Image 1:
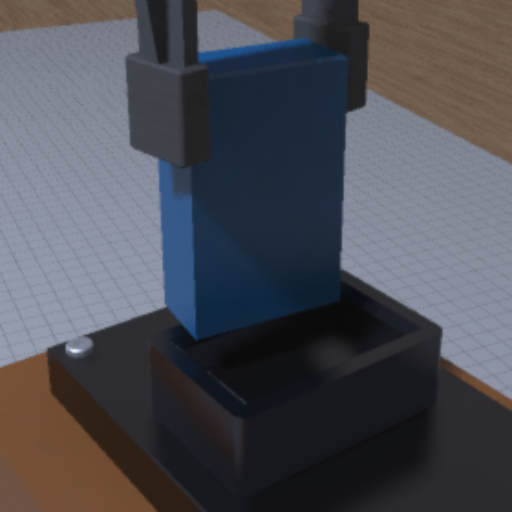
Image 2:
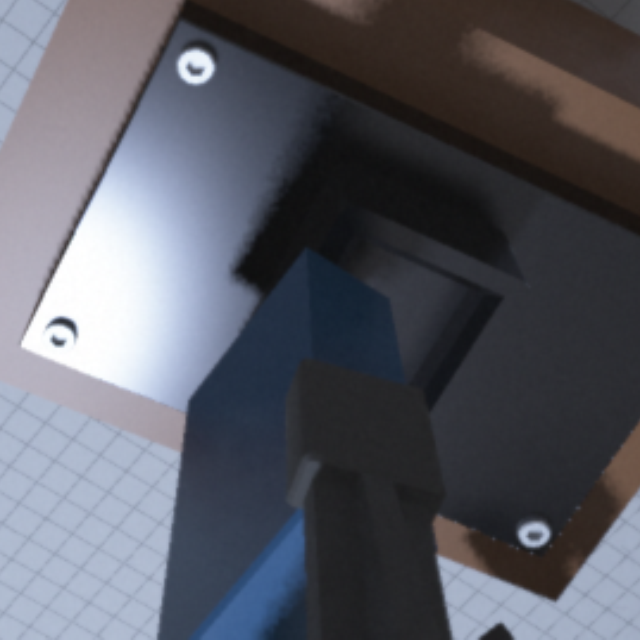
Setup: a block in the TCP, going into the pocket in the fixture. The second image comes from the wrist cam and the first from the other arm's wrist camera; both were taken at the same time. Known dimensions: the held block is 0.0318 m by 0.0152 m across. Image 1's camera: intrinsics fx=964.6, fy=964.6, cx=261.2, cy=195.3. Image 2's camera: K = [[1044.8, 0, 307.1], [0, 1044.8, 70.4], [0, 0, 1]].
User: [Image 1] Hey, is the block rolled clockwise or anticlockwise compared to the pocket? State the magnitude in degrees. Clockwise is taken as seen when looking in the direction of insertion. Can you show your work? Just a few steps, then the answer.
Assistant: Across its tip, its midline runs from (183, 323) to (317, 287)
Matched to the pocket, that would run from (188, 328) to (311, 283)
So it's rolled about 8° clockwise
Answer: Clockwise, 8 degrees

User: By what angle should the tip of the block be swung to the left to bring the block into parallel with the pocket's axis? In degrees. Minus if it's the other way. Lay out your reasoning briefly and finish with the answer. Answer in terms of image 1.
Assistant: Tip at (252, 304)
50 mm back along its center line: (251, 63)
If it were straight, that would be at (251, 63)
The difference has a component of 0.0 px to the right
At about 5.53 px/mm, that's 0.0 / 5.53 = 0.0 mm
Its rear end leans asin(0.0 / 50) = 0° that way
Answer: 0

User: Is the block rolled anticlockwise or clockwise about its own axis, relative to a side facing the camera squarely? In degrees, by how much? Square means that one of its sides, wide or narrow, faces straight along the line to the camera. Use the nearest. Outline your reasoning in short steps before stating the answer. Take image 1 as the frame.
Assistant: Across its tip, its midline runs from (183, 323) to (317, 287)
Square to the camera, that would run from (176, 305) to (328, 304)
So it's rolled about 27° anticlockwise
Answer: Anticlockwise, 27 degrees

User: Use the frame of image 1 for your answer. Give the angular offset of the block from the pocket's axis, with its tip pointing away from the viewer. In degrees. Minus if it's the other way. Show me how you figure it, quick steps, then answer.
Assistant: Tip at (252, 304)
50 mm back along its center line: (251, 63)
If it were straight, that would be at (251, 63)
The difference has a component of 0.0 px toward the viewer
At about 1.52 px/mm, that's 0.0 / 1.52 = 0.0 mm
Its rear end leans asin(0.0 / 50) = 0° that way
Answer: 0

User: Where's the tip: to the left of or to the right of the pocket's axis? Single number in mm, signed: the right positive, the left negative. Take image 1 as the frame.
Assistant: -8.7

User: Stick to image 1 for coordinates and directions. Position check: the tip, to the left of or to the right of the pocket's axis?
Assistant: Left

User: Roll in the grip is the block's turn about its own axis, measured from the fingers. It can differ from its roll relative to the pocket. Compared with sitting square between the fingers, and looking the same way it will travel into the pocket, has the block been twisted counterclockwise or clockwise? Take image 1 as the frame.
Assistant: clockwise

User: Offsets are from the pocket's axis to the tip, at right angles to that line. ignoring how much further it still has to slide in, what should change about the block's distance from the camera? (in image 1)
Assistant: make it closer

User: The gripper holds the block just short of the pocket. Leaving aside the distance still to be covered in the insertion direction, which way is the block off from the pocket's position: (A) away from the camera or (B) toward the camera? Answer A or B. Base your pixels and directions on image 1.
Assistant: A
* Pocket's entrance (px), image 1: (296, 334)
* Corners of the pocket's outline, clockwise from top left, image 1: (182, 341), (336, 284), (407, 327), (247, 394)
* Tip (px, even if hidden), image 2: (287, 347)
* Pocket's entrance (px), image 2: (365, 371)
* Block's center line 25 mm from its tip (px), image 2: (289, 457)
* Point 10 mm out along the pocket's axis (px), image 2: (371, 412)
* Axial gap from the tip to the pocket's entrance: 0.7 mm
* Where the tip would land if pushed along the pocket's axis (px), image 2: (287, 344)
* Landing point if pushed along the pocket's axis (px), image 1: (252, 307)

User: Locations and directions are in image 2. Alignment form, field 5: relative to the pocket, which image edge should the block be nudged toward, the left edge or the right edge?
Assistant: Right edge

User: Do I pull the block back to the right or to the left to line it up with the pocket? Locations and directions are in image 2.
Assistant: right
